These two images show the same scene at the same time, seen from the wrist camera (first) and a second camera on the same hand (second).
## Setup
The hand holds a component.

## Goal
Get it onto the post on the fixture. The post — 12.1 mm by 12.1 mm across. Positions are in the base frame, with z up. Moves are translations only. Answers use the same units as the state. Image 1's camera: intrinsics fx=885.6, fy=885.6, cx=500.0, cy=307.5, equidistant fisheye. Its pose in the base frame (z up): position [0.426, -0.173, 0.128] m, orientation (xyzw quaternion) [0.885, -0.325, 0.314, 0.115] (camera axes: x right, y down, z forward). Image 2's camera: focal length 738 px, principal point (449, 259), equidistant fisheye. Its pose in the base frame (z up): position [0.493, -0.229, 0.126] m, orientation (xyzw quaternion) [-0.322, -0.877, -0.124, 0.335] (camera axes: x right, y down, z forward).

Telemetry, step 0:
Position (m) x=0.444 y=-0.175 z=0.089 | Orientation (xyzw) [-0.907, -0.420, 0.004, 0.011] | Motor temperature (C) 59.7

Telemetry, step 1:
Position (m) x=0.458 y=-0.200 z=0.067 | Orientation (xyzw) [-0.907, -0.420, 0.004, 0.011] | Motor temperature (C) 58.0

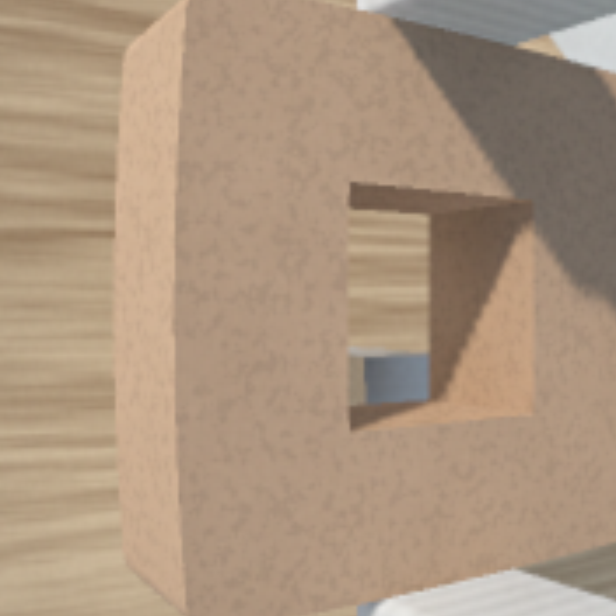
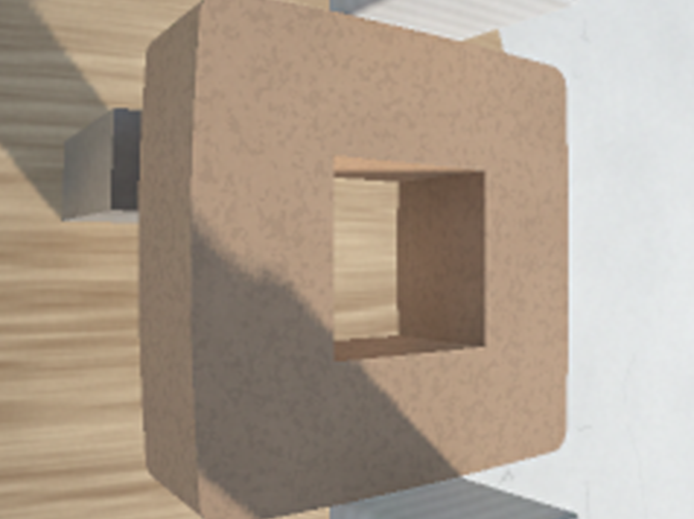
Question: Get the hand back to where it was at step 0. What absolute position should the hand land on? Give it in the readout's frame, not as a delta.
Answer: x=0.444 y=-0.175 z=0.089
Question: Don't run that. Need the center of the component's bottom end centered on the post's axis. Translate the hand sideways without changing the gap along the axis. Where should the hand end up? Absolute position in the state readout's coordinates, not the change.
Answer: x=0.463 y=-0.219 z=0.067
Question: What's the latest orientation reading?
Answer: [-0.907, -0.420, 0.004, 0.011]
